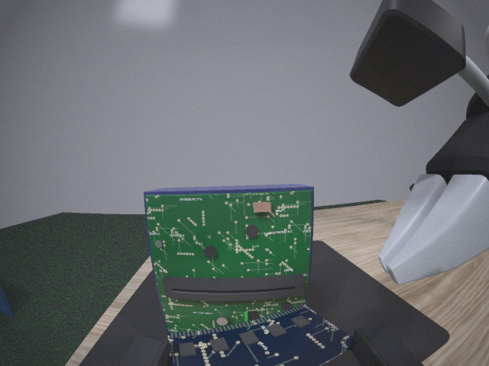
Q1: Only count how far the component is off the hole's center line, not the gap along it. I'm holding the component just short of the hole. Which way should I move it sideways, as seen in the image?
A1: Left.
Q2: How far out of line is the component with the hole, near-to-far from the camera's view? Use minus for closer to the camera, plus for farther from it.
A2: +5 mm
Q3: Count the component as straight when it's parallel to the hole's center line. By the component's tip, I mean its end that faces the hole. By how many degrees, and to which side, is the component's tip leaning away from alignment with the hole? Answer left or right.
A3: 19 degrees, left
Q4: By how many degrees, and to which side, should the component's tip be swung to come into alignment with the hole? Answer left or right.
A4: 19 degrees, right
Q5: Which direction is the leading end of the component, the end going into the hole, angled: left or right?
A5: left
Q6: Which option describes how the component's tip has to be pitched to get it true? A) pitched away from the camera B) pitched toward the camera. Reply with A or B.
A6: B
